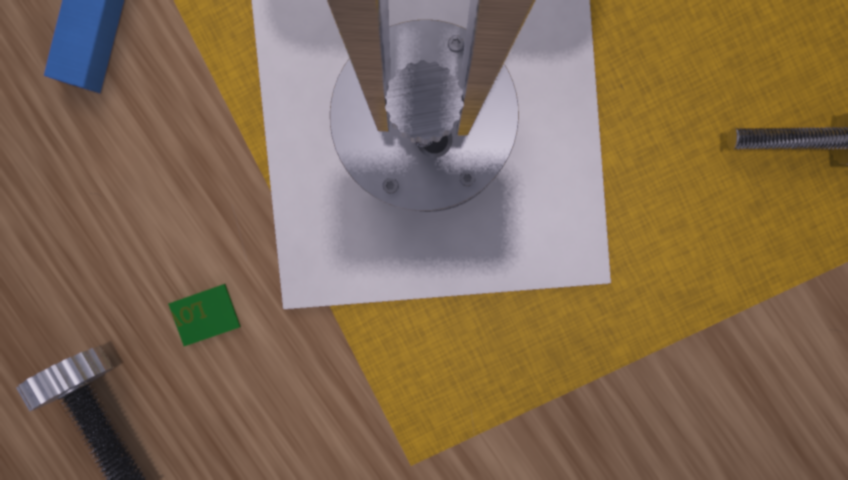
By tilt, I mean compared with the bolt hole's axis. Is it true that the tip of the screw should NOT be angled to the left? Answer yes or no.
yes
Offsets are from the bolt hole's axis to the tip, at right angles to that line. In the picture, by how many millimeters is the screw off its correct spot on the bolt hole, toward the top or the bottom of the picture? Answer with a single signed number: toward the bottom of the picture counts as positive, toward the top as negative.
-2 mm
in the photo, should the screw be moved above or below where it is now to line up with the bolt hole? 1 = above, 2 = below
2
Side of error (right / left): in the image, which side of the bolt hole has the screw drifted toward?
Left
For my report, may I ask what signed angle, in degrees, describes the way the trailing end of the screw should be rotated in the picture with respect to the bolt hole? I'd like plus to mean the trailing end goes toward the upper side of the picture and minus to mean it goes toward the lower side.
-2°
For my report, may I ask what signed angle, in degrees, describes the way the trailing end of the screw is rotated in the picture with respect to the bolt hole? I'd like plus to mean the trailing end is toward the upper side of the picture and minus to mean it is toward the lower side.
+2°
